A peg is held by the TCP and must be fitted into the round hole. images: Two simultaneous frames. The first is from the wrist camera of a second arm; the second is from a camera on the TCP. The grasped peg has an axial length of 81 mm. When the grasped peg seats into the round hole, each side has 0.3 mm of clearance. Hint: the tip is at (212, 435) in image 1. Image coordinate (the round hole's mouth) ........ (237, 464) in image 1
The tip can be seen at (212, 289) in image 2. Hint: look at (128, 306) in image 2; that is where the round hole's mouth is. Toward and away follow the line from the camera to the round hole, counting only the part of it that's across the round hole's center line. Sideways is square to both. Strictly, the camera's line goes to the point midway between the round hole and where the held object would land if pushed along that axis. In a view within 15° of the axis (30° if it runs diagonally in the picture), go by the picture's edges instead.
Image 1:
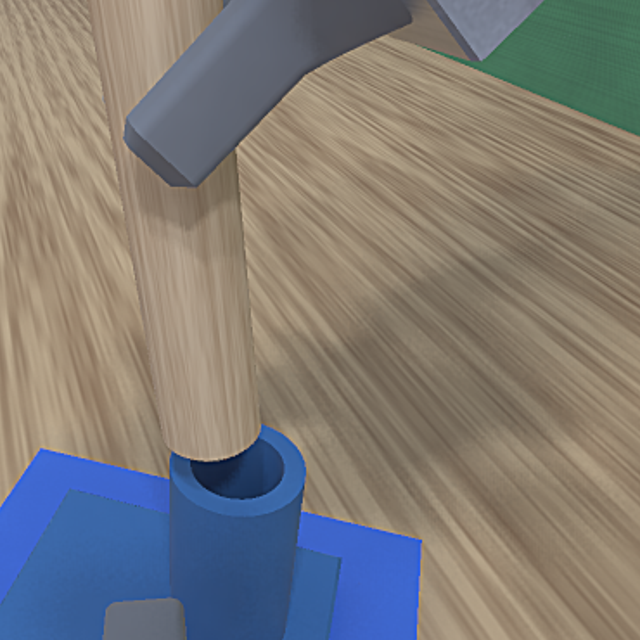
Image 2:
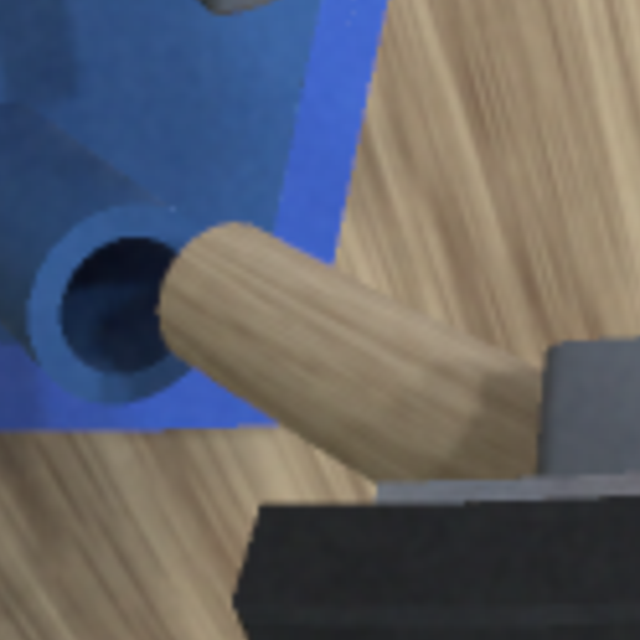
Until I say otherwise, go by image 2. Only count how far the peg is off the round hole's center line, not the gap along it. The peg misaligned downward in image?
No

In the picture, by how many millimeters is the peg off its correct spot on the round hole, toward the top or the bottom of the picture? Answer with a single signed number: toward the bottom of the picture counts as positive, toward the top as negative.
-7 mm

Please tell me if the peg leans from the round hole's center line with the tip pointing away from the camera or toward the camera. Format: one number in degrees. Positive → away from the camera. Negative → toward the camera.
-7
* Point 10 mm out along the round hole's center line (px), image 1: (240, 418)
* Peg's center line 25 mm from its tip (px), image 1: (193, 294)
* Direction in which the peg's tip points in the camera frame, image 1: [0.14, 0.86, 0.49]
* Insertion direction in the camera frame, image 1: [0.01, 0.84, 0.54]
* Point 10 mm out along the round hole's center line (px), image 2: (172, 343)
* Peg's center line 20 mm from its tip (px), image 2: (346, 368)
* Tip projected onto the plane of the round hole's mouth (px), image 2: (162, 252)
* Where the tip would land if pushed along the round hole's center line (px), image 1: (210, 486)
